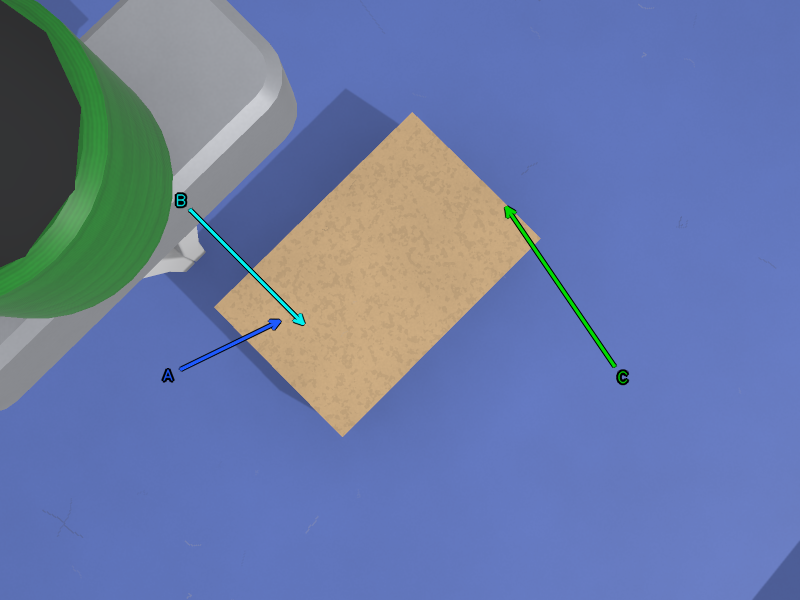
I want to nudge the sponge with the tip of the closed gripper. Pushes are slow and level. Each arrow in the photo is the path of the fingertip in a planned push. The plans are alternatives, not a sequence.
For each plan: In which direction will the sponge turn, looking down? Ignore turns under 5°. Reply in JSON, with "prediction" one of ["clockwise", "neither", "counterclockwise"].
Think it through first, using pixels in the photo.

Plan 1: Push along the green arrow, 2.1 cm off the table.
Center of mass: (378, 276)
Path: (614, 365) to (506, 207)
Looking along the push, its line passes 5.0 cm right of the center of mass.
Pushing on the right turns it counterclockwise.
Answer: {"prediction": "counterclockwise"}

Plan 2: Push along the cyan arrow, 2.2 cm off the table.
Center of mass: (378, 276)
Path: (190, 210) to (302, 323)
Looking along the push, its line passes 3.0 cm right of the center of mass.
Pushing on the right turns it counterclockwise.
Answer: {"prediction": "counterclockwise"}
